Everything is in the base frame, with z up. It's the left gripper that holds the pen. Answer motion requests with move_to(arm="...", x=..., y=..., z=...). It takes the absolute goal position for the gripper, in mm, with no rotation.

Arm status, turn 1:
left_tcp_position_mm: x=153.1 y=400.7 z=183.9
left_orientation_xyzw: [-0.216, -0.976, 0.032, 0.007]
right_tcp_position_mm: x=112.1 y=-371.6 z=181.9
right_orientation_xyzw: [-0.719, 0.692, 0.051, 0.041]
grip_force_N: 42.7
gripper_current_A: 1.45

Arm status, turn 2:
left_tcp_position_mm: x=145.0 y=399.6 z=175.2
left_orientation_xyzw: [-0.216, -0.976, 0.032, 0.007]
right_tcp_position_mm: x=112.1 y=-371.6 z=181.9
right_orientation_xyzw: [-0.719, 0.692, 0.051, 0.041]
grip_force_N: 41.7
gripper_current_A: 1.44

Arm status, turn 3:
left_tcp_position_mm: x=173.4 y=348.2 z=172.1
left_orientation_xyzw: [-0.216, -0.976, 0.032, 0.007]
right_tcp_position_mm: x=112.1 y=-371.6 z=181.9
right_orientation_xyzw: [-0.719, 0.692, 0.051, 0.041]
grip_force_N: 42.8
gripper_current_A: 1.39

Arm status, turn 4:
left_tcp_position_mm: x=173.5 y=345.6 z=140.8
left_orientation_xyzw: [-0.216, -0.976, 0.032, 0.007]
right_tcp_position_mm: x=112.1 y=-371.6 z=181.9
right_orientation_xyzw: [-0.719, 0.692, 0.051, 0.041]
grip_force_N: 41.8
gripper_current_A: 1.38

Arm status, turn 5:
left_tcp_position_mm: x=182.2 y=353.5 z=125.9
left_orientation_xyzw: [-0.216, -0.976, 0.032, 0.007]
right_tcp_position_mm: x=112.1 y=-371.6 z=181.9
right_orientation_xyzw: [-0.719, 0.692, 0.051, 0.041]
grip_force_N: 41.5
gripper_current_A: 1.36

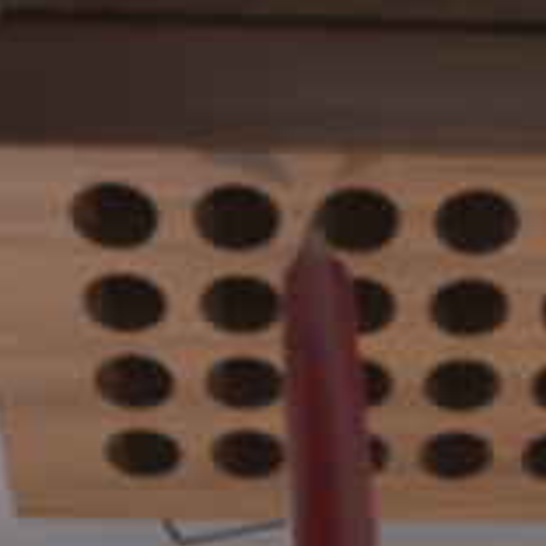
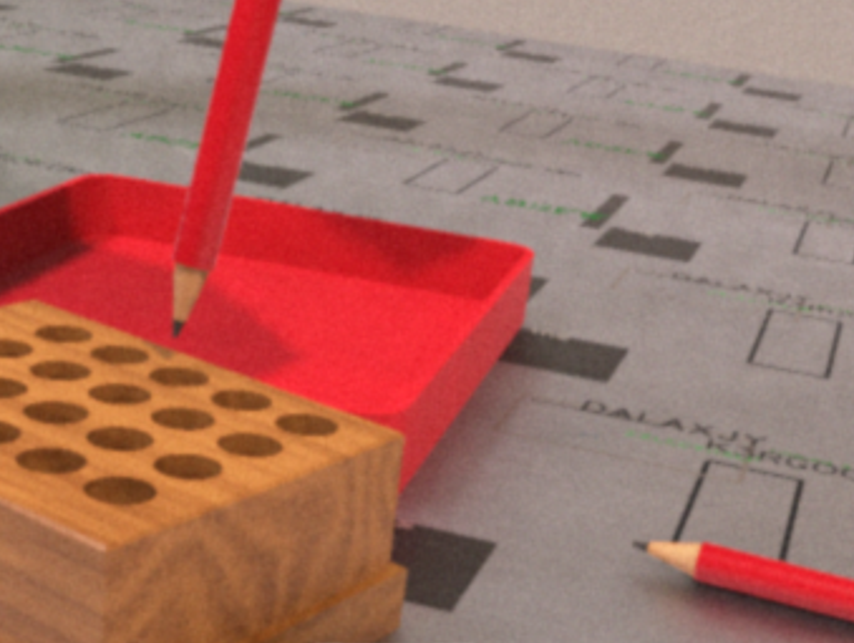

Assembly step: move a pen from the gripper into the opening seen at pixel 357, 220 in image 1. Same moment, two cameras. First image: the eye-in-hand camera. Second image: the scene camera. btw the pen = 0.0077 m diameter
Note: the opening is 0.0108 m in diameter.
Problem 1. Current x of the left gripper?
182.2
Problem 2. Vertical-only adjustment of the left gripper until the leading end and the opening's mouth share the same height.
move_to(arm="left", x=182.2, y=353.5, z=120.8)
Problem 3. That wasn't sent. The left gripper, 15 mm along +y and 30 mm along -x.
move_to(arm="left", x=152.2, y=368.5, z=125.9)
